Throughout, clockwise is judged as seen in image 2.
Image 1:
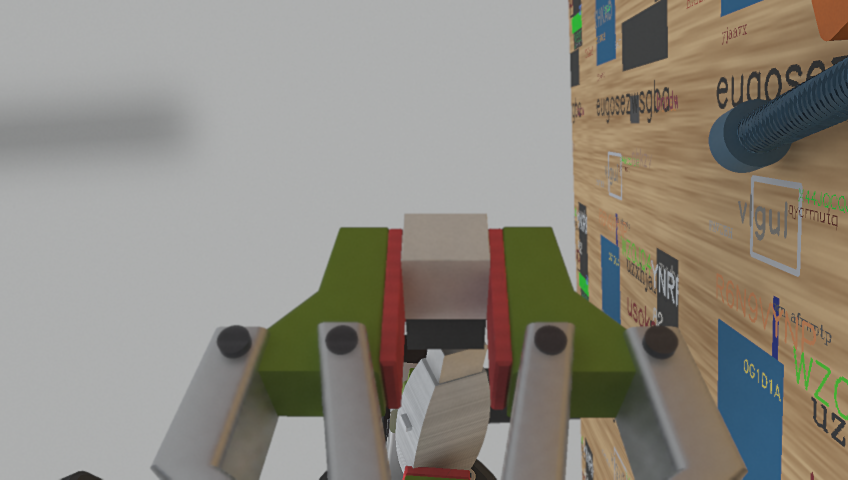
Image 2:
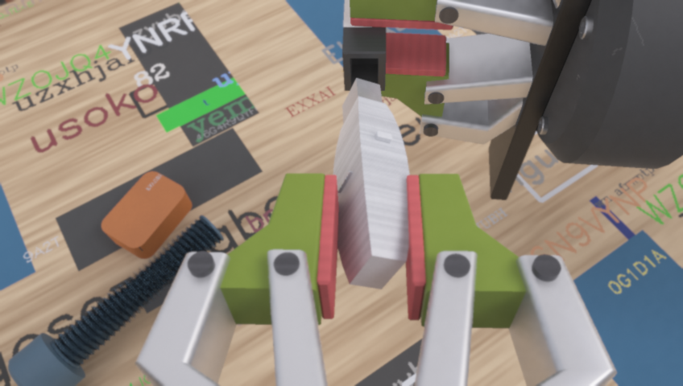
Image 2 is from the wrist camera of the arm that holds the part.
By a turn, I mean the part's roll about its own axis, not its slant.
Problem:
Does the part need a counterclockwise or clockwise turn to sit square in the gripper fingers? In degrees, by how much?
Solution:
Counterclockwise, 24°

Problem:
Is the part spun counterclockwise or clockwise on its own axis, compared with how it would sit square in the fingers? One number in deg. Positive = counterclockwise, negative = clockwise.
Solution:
-24
